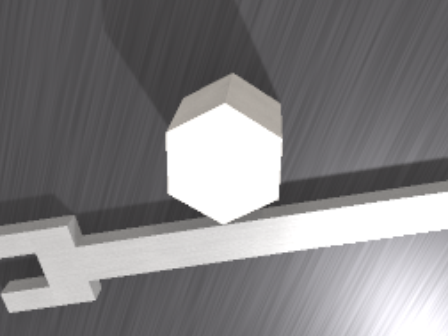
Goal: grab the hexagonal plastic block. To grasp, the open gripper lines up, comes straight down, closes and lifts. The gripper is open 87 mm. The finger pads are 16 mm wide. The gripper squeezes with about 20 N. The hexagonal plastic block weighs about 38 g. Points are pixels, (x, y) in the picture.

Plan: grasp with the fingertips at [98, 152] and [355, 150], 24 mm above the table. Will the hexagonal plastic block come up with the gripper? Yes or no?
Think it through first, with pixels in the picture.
Way in: clear.
The fingers overlap it by 14 mm from their tips.
Width at the pads: 36 mm
Once gripped, the pads press on it head-on.
Weight: about 38 g
Center of mass: [228, 145], 0 mm horizontally from the middle of where it's gripped
The pads can hold that.
Answer: Yes
